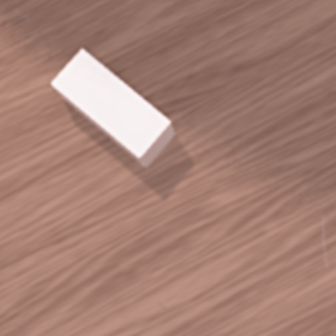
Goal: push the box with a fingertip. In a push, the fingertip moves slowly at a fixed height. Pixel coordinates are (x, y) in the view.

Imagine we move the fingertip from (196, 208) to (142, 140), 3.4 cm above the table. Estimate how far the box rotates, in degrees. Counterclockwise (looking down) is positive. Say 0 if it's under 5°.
0
